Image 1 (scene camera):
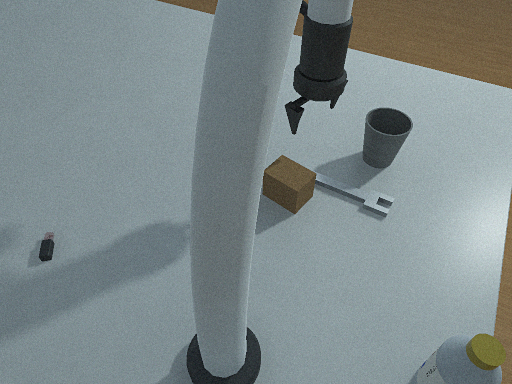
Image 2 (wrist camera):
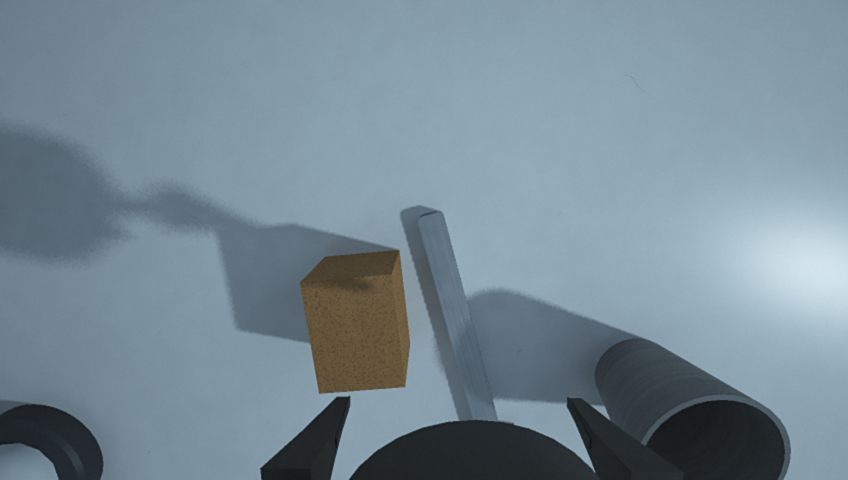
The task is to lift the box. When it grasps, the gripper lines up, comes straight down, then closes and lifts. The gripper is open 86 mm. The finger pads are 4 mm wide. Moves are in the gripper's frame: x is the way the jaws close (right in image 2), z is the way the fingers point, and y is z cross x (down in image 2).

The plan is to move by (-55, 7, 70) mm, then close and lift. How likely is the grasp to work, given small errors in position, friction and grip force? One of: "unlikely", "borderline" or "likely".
borderline

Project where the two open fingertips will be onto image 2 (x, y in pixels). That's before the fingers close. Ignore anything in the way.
(278, 336) and (428, 337)

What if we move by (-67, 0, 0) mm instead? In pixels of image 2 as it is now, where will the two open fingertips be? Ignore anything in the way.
(185, 399) and (397, 400)

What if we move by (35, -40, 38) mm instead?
(436, 275) and (621, 275)
